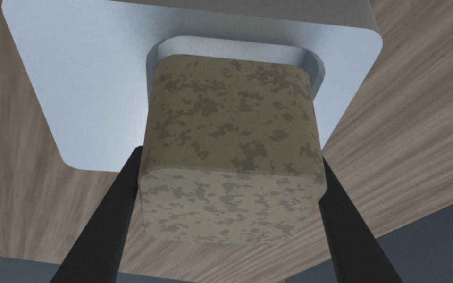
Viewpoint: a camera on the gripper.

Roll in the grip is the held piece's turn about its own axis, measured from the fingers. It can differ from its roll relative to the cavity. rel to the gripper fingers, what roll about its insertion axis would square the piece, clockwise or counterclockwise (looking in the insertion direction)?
counterclockwise
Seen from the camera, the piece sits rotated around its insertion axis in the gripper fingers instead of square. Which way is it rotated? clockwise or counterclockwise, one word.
clockwise
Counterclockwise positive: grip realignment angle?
+7°
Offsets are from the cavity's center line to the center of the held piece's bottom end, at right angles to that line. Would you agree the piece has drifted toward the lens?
Yes
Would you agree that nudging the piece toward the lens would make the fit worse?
Yes
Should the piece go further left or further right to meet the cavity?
right
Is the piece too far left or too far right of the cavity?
left
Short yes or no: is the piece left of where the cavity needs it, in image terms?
Yes
